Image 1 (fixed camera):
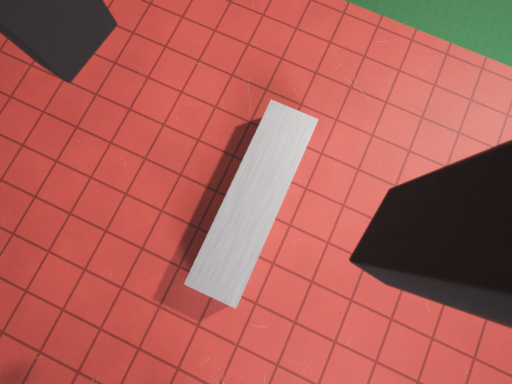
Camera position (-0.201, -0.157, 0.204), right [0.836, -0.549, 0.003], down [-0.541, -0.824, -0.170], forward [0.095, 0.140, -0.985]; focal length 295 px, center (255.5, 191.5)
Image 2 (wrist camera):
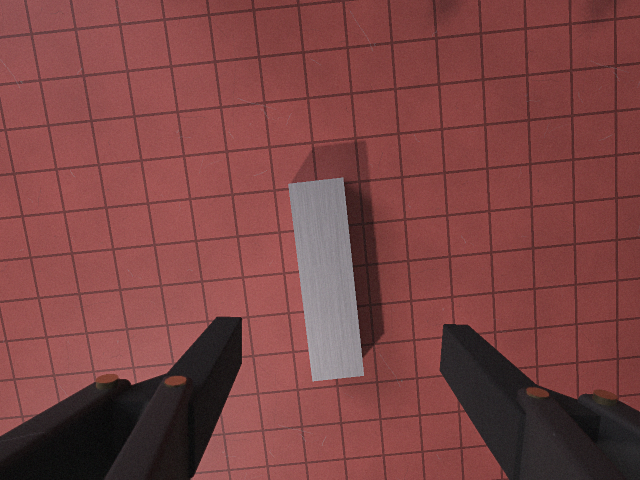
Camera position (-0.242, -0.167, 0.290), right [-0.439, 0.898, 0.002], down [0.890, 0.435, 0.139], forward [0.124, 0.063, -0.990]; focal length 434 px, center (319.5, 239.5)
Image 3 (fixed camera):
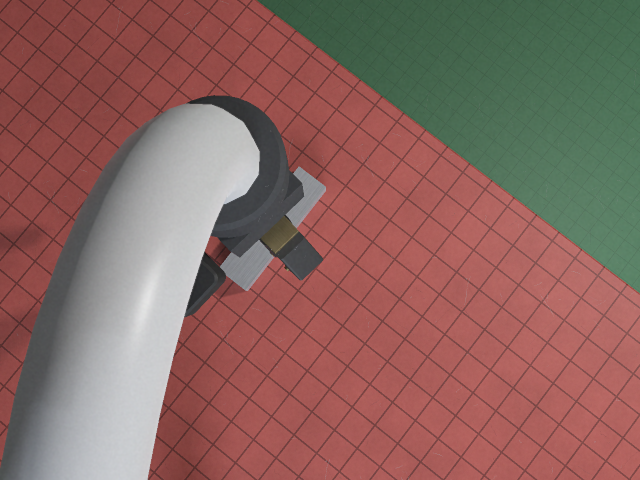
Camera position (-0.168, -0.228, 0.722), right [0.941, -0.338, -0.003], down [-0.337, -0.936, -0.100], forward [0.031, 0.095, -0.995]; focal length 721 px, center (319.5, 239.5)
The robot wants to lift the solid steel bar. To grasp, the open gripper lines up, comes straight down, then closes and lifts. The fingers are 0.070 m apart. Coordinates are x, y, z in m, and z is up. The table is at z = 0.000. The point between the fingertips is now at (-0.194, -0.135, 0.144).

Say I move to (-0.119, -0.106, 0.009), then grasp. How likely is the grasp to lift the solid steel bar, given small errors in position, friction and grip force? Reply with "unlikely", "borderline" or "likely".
unlikely
